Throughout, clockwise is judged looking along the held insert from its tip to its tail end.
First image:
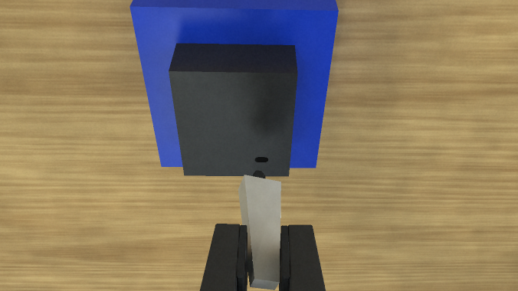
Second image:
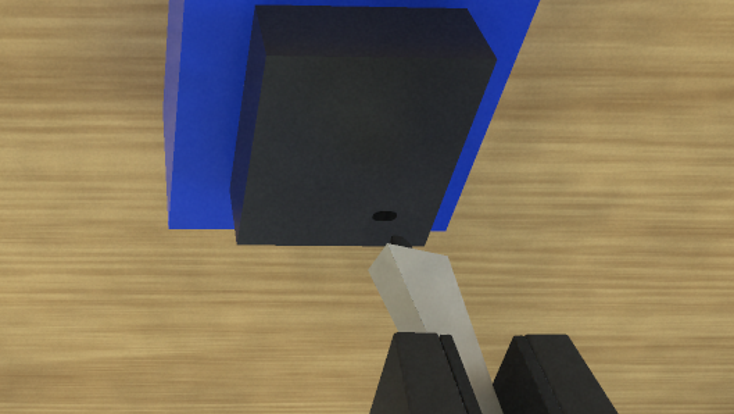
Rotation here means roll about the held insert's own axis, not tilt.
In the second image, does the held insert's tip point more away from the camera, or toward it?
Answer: Away
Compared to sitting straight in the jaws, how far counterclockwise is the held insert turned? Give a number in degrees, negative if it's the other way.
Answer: 18
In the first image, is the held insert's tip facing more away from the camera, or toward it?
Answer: Away
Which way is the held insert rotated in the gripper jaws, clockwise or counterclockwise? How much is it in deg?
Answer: 18° counterclockwise
